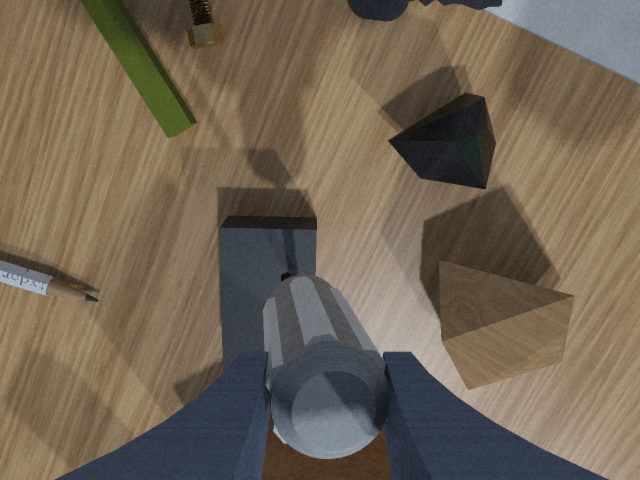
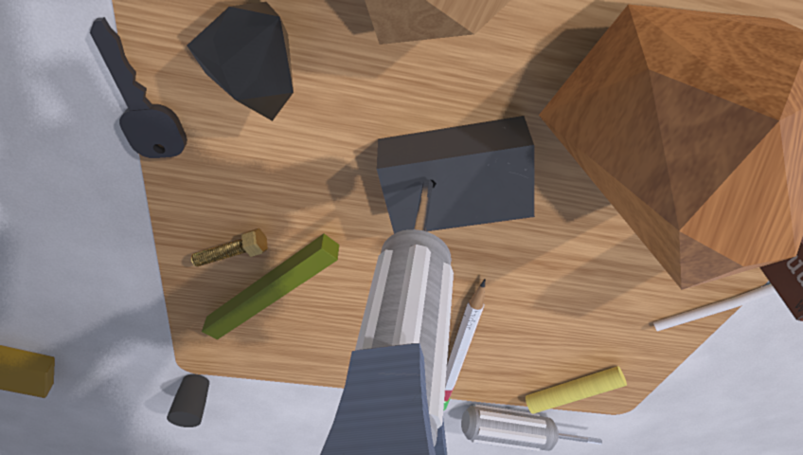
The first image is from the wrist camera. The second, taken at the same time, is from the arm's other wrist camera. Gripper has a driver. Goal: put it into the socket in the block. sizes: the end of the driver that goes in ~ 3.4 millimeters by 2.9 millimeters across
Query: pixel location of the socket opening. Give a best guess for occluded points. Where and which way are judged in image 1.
x=286, y=278

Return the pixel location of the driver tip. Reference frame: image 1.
x=294, y=279

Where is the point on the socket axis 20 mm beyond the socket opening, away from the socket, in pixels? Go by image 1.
x=282, y=301

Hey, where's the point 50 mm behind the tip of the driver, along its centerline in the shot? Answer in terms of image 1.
x=309, y=328

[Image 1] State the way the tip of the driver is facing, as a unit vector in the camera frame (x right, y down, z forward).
[-0.11, -0.14, 0.98]

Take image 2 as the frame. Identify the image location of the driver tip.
x=427, y=183

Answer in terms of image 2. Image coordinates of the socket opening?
x=430, y=184

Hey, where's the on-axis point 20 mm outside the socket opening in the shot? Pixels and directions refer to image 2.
x=433, y=225

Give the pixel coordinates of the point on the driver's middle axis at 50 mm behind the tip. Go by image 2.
x=409, y=295

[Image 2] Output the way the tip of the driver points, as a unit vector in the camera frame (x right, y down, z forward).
[0.13, -0.61, 0.78]

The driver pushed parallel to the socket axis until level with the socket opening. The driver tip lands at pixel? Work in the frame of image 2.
x=427, y=178

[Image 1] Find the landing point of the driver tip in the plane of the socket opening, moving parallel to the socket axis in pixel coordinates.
x=294, y=276

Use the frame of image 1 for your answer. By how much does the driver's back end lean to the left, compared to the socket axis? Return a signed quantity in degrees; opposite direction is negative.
-5

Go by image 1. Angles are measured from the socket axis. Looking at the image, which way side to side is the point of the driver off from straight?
Left

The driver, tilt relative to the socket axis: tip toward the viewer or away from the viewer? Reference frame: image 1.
away

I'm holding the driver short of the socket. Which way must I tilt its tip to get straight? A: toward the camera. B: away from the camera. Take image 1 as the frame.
A

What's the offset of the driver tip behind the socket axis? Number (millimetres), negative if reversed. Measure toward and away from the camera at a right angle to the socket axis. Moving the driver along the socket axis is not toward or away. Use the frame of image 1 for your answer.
-0.9

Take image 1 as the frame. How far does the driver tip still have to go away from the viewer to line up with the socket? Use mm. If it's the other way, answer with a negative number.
+0.9
